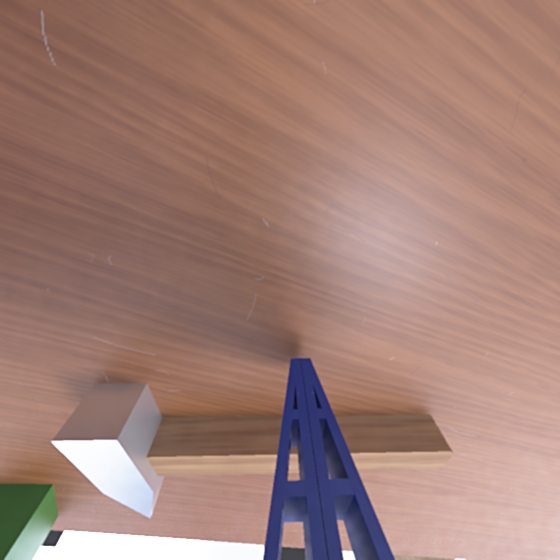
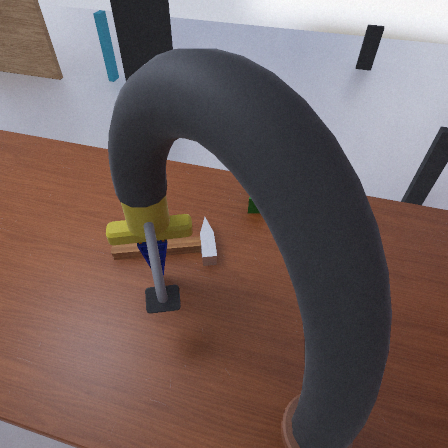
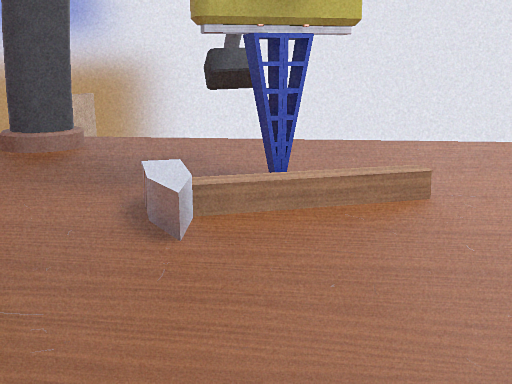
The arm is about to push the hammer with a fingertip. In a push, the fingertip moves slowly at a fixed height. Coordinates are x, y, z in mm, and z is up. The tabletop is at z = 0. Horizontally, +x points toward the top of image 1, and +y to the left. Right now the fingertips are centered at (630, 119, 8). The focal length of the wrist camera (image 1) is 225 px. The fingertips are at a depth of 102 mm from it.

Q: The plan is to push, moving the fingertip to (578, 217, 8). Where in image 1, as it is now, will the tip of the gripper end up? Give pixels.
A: (121, 434)

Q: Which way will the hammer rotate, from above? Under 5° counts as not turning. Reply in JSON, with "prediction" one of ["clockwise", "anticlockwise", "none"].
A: {"prediction": "anticlockwise"}
